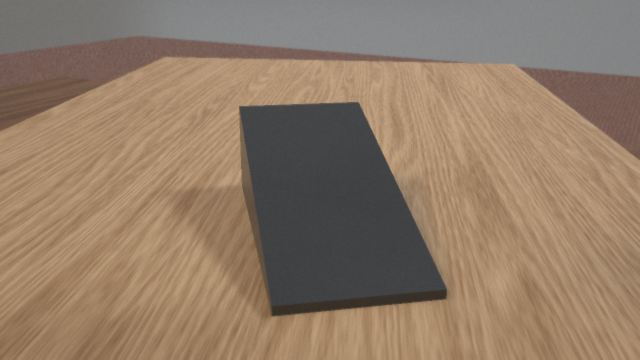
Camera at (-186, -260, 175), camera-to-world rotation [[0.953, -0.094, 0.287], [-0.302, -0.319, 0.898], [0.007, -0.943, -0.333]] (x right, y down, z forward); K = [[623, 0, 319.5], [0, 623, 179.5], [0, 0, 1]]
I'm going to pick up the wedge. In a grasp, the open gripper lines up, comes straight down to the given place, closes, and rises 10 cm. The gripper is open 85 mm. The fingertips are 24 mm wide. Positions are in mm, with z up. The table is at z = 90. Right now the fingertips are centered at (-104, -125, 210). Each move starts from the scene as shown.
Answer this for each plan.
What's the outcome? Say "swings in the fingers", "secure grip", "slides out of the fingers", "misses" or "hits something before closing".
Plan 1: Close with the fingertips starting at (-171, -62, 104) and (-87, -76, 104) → secure grip
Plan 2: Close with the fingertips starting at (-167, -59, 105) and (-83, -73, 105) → secure grip
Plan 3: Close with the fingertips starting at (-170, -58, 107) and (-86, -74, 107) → secure grip
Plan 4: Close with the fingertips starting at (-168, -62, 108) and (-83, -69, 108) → secure grip
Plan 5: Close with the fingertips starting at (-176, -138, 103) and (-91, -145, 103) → misses
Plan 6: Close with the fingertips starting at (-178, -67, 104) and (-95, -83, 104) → secure grip
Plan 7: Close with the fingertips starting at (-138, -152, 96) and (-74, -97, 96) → slides out of the fingers
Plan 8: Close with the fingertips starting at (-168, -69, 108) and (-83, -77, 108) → secure grip
